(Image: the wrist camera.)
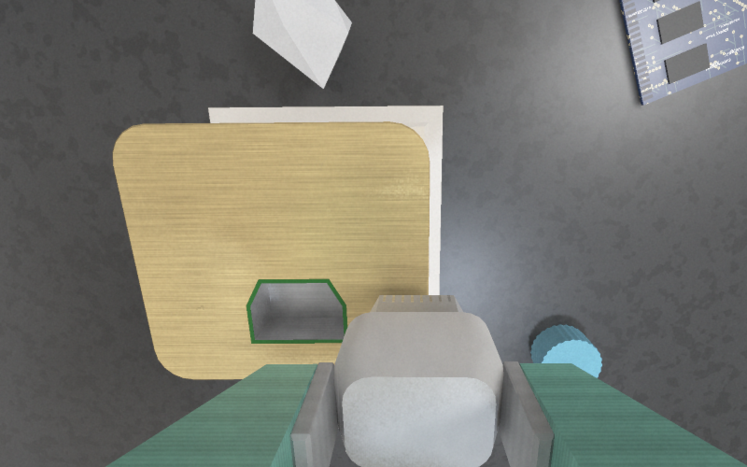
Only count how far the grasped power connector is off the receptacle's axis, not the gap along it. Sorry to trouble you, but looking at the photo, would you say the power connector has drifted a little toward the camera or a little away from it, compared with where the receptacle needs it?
toward
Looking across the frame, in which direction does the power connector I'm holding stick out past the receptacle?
To the right.
